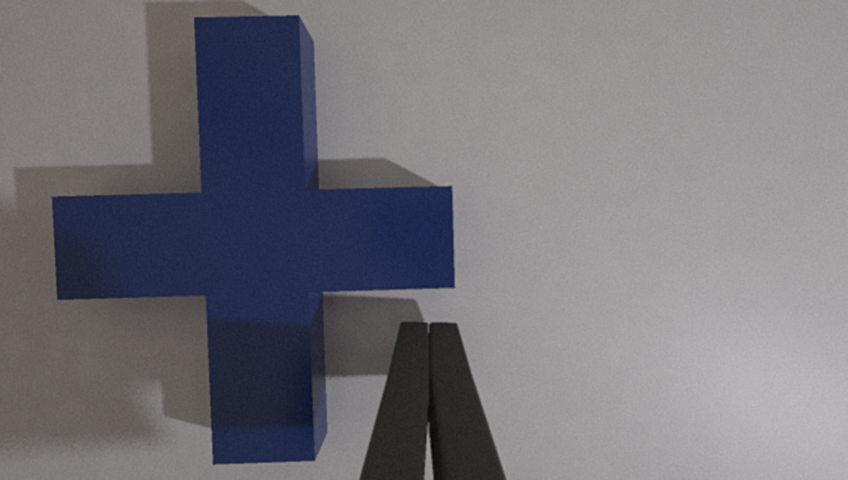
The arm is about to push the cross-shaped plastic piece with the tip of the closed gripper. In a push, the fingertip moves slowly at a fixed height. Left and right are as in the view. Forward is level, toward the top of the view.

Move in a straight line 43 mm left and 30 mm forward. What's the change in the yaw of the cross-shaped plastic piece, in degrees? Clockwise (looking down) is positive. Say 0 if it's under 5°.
0
